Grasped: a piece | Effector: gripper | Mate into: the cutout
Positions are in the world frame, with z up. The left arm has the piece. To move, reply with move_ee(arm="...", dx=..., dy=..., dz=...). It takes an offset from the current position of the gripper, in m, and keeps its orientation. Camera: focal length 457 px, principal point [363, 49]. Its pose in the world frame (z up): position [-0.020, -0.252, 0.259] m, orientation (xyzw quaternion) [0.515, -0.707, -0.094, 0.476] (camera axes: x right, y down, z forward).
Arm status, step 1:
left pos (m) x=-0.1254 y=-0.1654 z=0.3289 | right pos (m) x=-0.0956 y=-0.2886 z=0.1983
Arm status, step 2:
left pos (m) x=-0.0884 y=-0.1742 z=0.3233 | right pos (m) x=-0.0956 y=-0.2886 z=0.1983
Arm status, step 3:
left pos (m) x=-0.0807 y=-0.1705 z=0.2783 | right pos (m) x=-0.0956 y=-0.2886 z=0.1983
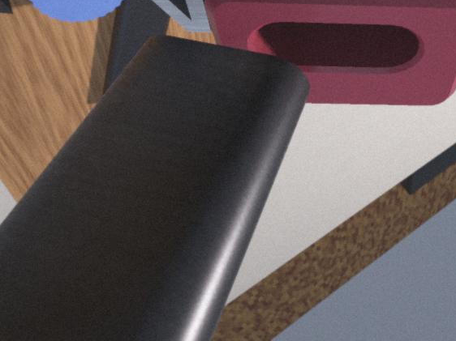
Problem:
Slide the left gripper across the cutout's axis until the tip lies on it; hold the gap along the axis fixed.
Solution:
move_ee(arm="left", dx=-0.0017, dy=-0.0173, dz=0.0120)
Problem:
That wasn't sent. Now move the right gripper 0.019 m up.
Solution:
move_ee(arm="right", dx=0.0000, dy=0.0000, dz=0.0190)
